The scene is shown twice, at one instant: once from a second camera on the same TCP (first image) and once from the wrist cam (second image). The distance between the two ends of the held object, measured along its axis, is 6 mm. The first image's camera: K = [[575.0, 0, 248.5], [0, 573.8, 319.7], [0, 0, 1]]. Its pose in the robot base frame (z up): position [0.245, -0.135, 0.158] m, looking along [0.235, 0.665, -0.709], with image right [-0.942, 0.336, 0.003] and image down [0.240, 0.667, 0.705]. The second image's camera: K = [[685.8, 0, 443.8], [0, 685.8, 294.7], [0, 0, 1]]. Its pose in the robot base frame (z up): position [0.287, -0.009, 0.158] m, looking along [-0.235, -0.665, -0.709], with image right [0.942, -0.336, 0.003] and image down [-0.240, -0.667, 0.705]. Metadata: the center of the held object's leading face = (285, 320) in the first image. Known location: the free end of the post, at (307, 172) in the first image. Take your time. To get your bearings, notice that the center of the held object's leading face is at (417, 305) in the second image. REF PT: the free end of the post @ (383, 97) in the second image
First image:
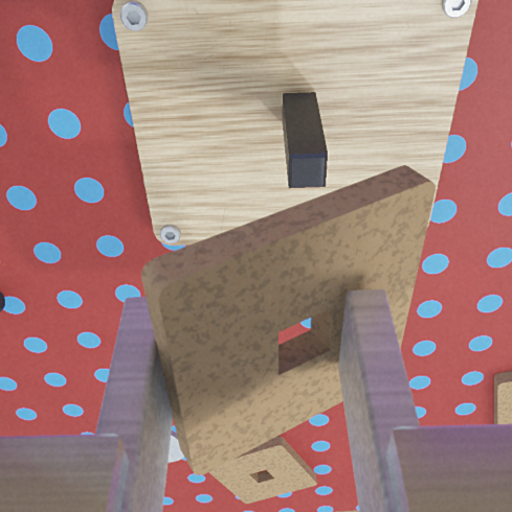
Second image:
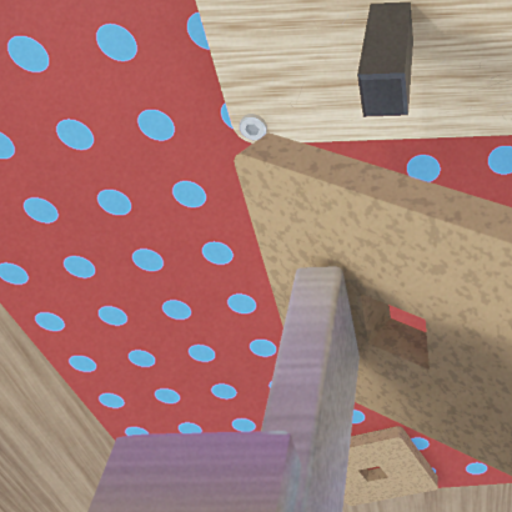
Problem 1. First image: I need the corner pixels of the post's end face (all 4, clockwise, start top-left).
(292, 158), (324, 157), (323, 186), (291, 187)

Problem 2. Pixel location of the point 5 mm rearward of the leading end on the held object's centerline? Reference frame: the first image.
(303, 339)

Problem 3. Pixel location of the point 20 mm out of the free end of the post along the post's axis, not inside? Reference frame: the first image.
(315, 224)

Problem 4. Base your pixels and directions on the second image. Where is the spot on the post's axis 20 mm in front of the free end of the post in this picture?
(375, 157)

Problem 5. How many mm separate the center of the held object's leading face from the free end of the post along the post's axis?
51 mm

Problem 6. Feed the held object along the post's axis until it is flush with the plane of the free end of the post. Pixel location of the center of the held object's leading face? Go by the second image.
(424, 112)

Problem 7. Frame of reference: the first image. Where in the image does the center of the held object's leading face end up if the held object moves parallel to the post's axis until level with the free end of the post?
(274, 160)

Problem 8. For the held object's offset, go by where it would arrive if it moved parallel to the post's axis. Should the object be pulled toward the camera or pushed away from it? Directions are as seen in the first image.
pushed

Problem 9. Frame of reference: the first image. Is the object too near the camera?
Yes

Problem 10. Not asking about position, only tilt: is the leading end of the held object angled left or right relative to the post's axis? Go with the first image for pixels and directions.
left

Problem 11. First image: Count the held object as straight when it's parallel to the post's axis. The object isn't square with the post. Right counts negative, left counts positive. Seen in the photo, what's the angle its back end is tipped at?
-30°

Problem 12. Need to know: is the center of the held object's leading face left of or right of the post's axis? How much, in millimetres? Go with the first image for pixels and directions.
left, 7 mm

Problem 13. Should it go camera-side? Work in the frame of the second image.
Yes.

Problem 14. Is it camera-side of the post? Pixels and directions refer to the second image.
No.

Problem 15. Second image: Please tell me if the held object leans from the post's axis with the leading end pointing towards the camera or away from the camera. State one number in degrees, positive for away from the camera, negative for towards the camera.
-5

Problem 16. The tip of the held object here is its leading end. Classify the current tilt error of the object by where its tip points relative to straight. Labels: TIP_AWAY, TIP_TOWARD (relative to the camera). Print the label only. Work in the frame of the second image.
TIP_TOWARD
